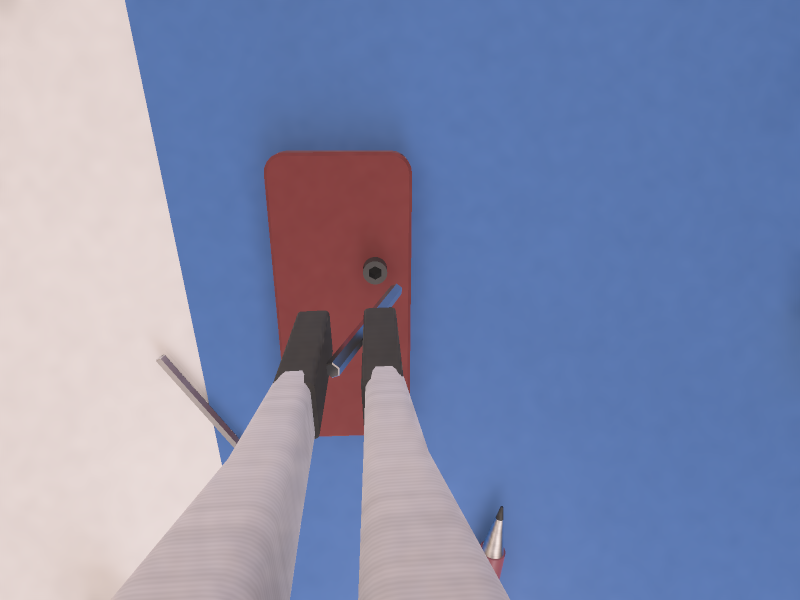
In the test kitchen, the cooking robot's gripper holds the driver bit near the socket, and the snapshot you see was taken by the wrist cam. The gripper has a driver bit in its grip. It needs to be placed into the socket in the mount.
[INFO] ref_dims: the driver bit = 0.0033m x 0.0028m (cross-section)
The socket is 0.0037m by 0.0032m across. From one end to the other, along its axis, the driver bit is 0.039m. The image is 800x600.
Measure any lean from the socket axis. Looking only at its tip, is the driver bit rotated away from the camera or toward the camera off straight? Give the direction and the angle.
Toward the camera, 2°

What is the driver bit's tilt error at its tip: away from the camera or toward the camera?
The tip is off by 2° toward the camera.

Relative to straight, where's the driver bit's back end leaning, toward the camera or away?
It's leaning away from the camera.

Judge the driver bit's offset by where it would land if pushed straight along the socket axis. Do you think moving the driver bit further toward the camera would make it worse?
No

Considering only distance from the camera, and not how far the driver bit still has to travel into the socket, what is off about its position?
It is too far from the camera

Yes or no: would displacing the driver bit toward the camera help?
Yes

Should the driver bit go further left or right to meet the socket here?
left

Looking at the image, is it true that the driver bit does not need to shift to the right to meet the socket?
Yes

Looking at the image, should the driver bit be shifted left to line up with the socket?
Yes

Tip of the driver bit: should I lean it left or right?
Left.

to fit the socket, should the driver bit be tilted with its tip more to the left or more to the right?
left
